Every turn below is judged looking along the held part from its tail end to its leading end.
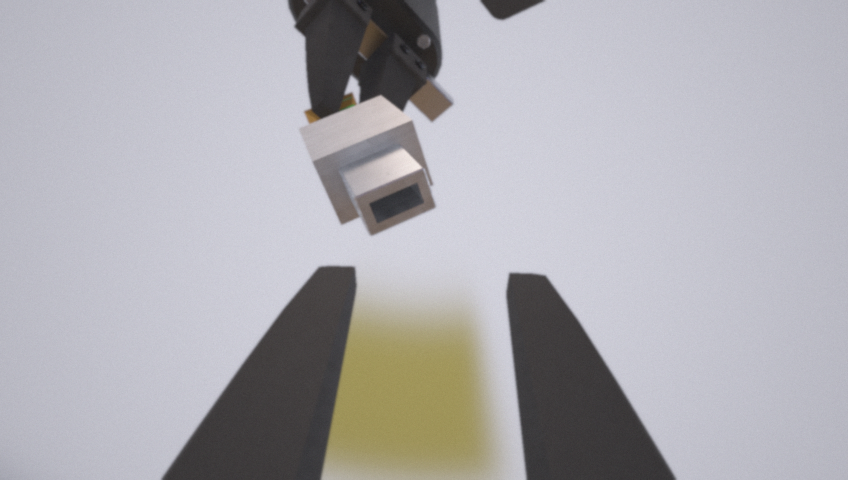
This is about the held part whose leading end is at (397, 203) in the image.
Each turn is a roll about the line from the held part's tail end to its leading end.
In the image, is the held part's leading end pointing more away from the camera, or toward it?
Toward
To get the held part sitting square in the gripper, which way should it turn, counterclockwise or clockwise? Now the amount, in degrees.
Clockwise, 28°
